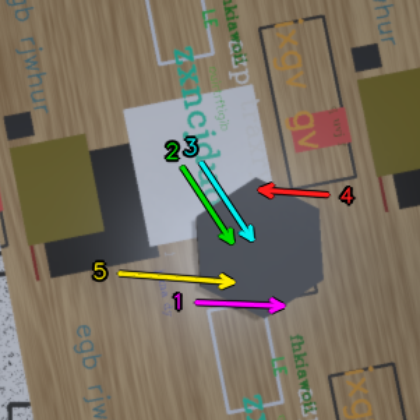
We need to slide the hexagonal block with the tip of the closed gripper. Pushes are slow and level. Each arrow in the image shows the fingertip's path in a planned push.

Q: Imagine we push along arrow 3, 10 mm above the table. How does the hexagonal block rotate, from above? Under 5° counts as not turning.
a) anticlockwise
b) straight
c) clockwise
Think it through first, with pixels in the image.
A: The push goes from (201, 163) to (251, 239).
In the image, it goes mostly down.
The center of mass is at (257, 248).
The push's line passes through the center of mass.
Pushing down, through the center of mass, slides it with almost no turn.
Answer: b
